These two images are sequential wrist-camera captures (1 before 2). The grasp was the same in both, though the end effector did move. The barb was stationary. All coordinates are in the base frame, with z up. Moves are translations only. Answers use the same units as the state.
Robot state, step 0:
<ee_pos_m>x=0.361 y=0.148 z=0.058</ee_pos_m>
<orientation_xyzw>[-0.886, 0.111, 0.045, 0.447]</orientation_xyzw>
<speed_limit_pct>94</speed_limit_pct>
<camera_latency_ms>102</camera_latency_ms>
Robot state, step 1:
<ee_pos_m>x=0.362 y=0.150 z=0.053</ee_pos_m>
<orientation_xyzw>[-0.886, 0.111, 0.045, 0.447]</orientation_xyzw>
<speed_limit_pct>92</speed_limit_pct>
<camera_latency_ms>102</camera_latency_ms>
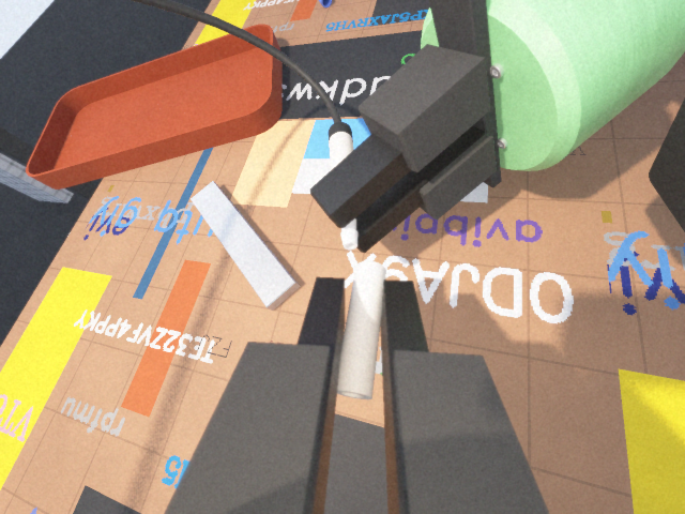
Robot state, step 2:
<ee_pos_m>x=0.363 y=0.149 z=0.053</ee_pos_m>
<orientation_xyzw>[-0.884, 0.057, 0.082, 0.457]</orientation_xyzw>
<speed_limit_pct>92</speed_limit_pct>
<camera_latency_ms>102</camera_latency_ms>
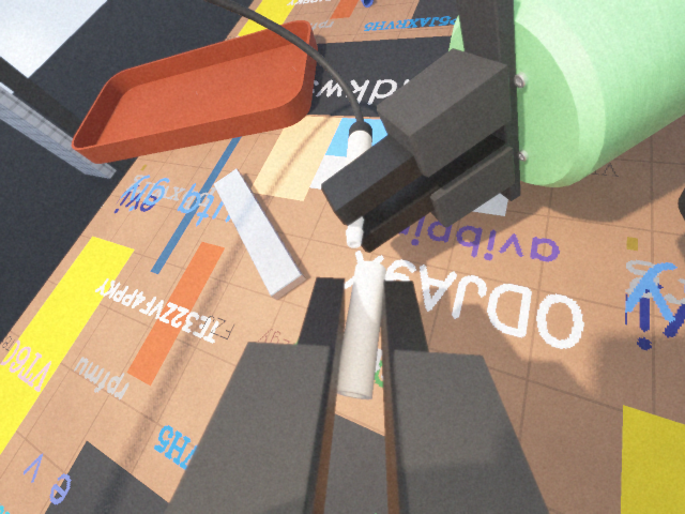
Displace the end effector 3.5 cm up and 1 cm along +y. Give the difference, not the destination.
x=0.000 y=0.010 z=0.035
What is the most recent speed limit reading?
92%
